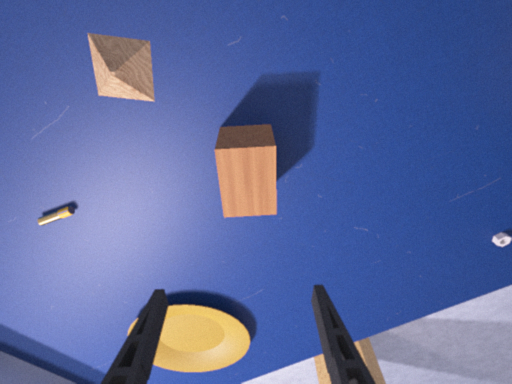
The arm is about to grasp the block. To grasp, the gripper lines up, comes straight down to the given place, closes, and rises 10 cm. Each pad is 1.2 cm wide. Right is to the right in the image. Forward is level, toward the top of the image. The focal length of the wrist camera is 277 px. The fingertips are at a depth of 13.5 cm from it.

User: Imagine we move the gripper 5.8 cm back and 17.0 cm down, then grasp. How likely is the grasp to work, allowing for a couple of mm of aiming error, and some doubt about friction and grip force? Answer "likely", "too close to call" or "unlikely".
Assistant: too close to call

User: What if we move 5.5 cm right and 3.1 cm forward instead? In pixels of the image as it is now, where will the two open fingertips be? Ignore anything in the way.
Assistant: [284, 246] and [446, 243]

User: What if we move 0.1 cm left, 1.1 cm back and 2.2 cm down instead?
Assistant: [177, 276] and [300, 273]

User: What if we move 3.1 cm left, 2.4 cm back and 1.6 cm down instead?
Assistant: [126, 301] and [249, 297]

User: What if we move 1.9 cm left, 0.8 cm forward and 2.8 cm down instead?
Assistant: [141, 245] and [269, 242]

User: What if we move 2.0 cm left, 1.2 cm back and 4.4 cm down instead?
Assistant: [155, 250] and [265, 248]

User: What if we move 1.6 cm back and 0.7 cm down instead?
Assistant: [175, 304] and [307, 300]

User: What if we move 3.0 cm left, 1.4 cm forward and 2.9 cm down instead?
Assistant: [119, 235] and [250, 232]

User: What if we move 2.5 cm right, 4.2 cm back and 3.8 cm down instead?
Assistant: [228, 287] and [331, 284]
